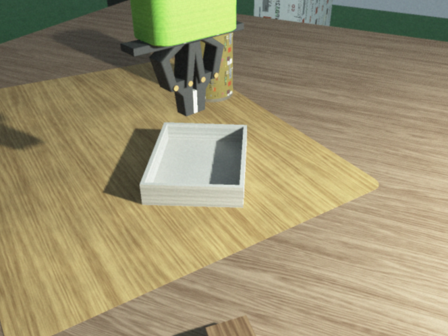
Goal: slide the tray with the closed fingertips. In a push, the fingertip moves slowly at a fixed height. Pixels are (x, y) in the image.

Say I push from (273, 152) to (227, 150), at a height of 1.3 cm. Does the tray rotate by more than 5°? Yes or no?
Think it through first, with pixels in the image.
In the image, it goes mostly left.
The center of mass is at (200, 164). Projected to the push's height, it's at (199, 160).
The push's line passes above the center of mass.
Pushing left, above the center of mass, turns it counterclockwise.
Answer: Yes
